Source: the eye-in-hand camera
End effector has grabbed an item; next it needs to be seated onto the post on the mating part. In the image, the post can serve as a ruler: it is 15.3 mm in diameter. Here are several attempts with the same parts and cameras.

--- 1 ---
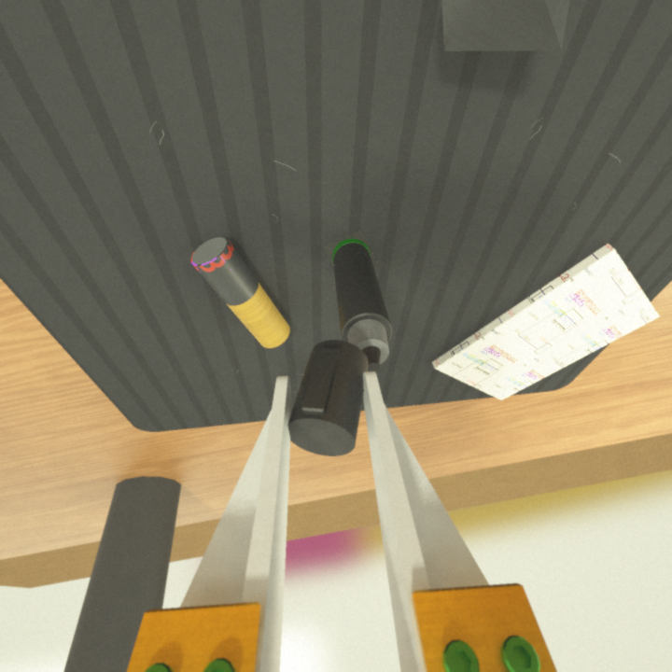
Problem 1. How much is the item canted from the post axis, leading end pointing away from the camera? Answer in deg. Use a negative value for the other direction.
-4
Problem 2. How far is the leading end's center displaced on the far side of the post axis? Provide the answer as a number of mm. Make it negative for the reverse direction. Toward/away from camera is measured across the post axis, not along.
-10.2
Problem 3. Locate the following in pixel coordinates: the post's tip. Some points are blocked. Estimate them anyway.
(373, 367)

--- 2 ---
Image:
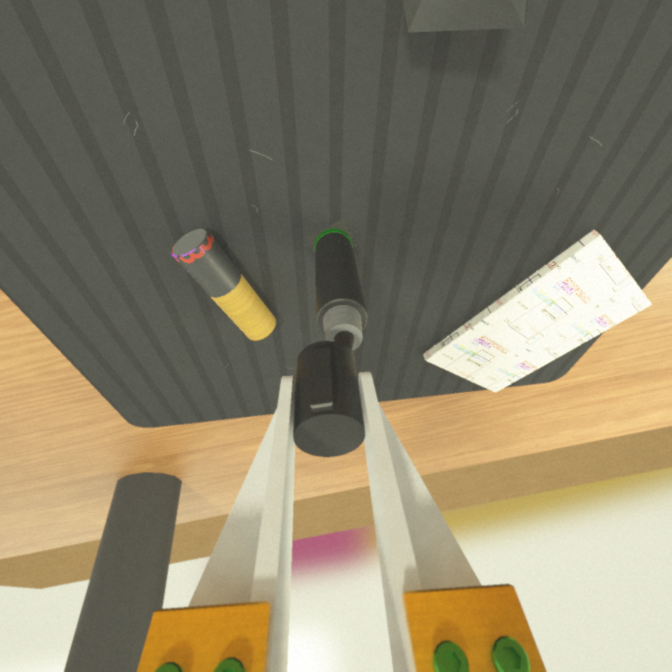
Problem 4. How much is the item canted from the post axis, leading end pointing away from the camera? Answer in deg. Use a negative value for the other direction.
0
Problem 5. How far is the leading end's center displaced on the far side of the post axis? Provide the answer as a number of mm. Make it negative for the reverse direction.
-3.7
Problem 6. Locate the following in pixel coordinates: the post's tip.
(345, 352)

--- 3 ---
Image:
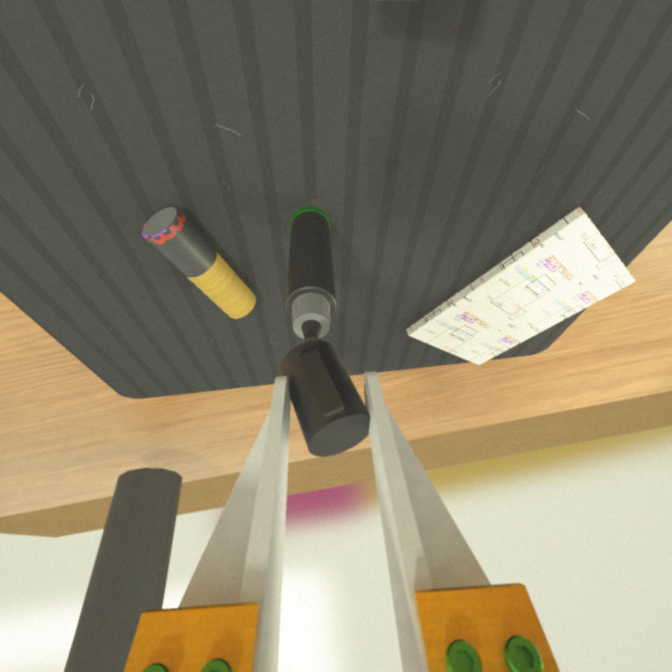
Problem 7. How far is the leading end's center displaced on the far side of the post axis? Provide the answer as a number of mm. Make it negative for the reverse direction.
-4.2
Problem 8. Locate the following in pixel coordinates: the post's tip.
(311, 341)

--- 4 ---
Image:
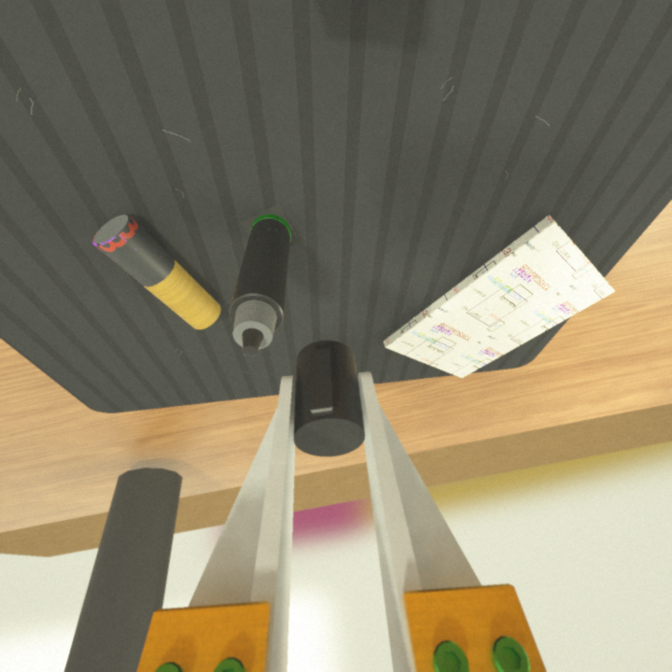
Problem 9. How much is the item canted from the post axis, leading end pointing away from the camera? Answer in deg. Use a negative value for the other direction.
0
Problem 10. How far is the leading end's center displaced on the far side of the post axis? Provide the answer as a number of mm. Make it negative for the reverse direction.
-4.5
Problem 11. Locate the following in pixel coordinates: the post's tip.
(250, 350)

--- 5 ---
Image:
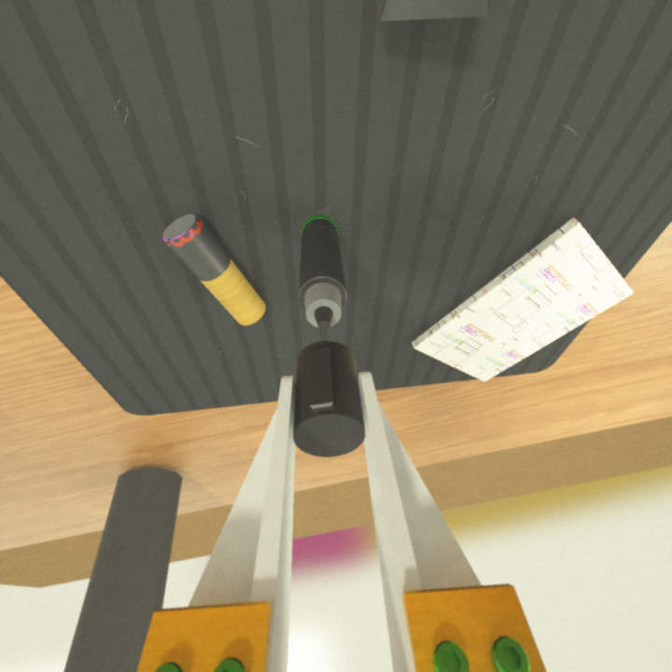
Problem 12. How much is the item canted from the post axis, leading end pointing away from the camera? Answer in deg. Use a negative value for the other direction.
0
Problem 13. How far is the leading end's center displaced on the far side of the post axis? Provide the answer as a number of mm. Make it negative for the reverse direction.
0.0
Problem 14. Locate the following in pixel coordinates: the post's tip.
(324, 325)

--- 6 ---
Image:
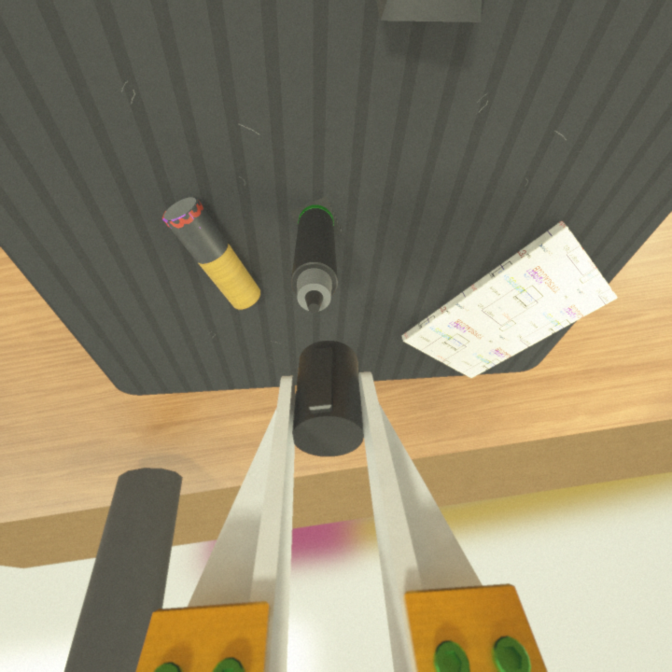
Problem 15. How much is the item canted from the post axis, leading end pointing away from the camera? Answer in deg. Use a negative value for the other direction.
-1
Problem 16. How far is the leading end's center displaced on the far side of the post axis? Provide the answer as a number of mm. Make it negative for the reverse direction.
+0.1
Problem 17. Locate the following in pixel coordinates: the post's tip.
(313, 308)

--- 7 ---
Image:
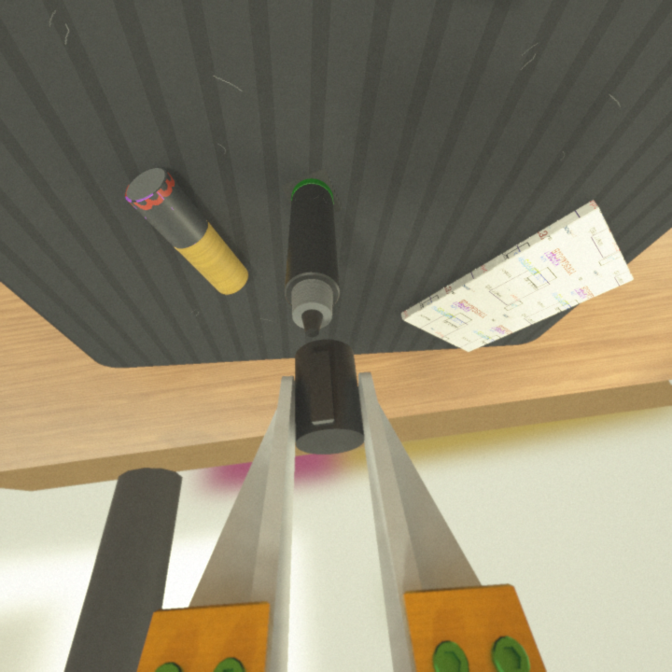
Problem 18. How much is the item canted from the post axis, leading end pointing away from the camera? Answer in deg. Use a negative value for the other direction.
-3
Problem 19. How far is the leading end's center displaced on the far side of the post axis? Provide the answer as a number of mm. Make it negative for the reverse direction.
+2.0
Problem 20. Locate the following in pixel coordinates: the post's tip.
(312, 332)

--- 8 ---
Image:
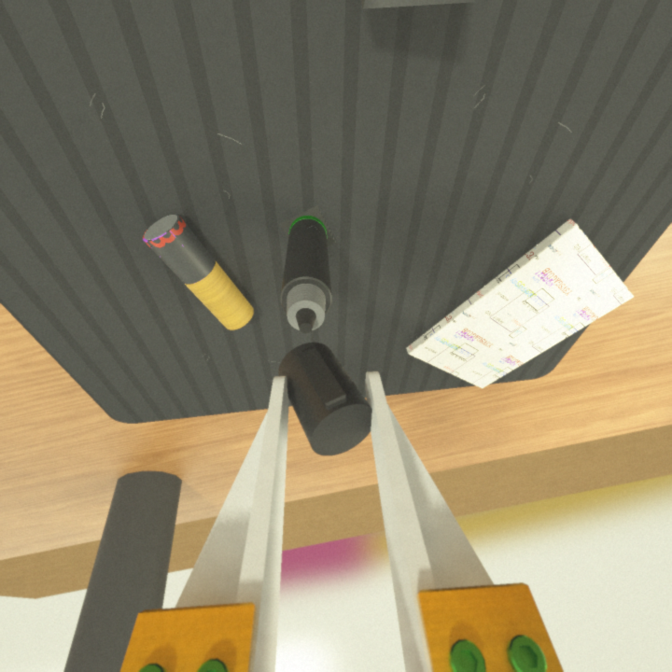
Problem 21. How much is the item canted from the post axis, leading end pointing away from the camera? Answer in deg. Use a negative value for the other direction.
+3
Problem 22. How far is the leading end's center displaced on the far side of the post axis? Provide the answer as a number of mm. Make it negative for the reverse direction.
+4.4
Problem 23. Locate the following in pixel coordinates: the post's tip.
(305, 328)
